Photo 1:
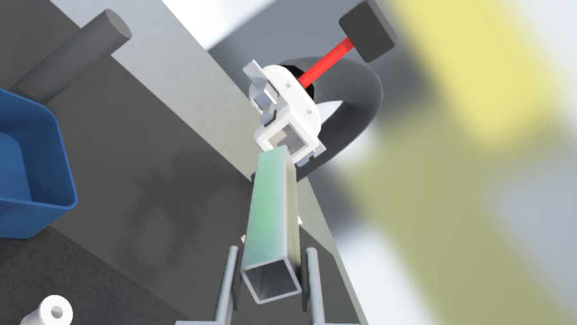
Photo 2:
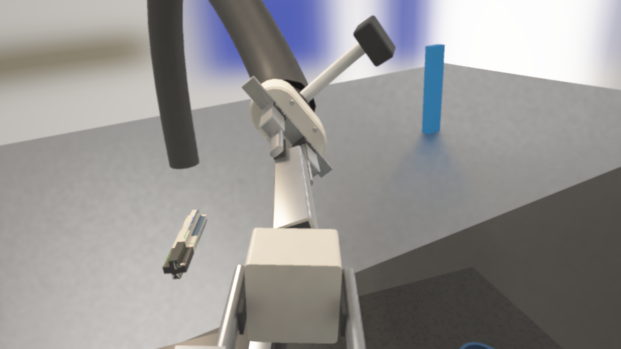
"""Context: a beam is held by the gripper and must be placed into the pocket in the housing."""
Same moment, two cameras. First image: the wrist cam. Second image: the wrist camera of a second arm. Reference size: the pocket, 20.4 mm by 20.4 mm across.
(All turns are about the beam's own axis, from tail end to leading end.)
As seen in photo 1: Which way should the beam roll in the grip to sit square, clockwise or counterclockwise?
clockwise
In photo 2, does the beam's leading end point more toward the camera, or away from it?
toward
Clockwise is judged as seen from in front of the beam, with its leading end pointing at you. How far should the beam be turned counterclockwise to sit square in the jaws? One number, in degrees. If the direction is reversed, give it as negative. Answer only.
22
